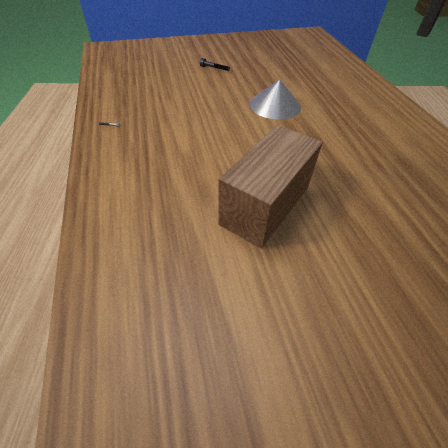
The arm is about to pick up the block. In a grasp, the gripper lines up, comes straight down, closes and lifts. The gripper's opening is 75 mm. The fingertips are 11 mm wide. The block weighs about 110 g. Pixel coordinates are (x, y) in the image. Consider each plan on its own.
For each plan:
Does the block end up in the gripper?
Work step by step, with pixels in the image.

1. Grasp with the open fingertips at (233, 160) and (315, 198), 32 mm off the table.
Way in: clear.
The fingers overlap it by 18 mm from their tips.
Width at the pads: 41 mm
Once gripped, the pads press on it head-on.
Weight: about 110 g
Center of mass: (269, 184), 2 mm horizontally from the middle of where it's gripped
The pads can hold that.
Answer: Yes

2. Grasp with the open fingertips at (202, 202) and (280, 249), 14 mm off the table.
Way in: clear.
The fingers overlap it by 37 mm from their tips.
Width at the pads: 41 mm
Once gripped, the pads press on it head-on.
Weight: about 110 g
Center of mass: (269, 184), 42 mm horizontally from the middle of where it's gripped
The pads can hold that.
Answer: Yes

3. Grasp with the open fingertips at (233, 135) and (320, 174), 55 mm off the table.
Way in: clear.
Between the pads: nothing. They close 5 mm short of it.
Answer: No

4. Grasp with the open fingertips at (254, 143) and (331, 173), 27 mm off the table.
Way in: clear.
The fingers overlap it by 23 mm from their tips.
Width at the pads: 41 mm
Once gripped, the pads press on it head-on.
Weight: about 110 g
Center of mass: (269, 184), 41 mm horizontally from the middle of where it's gripped
The pads can hold that.
Answer: Yes

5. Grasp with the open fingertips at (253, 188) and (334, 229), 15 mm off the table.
Way in: a finger hits the block at (253, 157).
Answer: No

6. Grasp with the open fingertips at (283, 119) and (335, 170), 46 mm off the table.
Way in: clear.
The fingers overlap it by 5 mm from their tips.
They meet a corner or a slope.
That's too steep for friction to hold.
Answer: No
